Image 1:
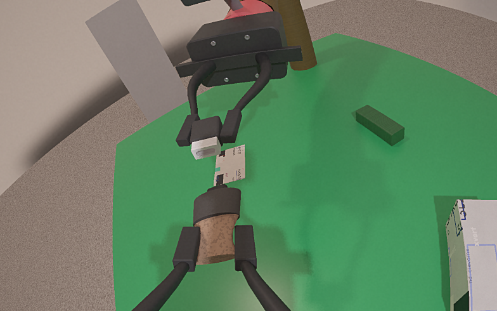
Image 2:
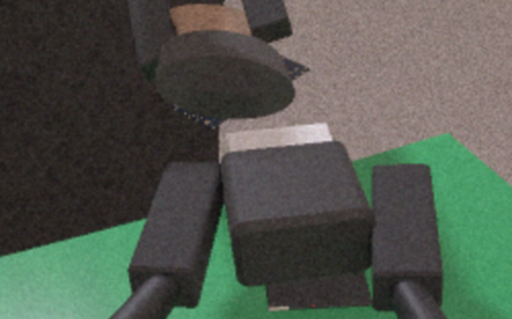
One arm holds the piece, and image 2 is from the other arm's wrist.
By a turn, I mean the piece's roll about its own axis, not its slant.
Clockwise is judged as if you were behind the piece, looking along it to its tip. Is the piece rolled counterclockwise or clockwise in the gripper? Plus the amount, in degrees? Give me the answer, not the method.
25.7 degrees counterclockwise
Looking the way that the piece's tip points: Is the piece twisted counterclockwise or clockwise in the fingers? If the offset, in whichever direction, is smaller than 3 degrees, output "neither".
counterclockwise
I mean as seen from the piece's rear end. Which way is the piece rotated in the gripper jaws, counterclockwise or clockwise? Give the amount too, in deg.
25.7 degrees counterclockwise
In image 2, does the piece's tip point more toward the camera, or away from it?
toward
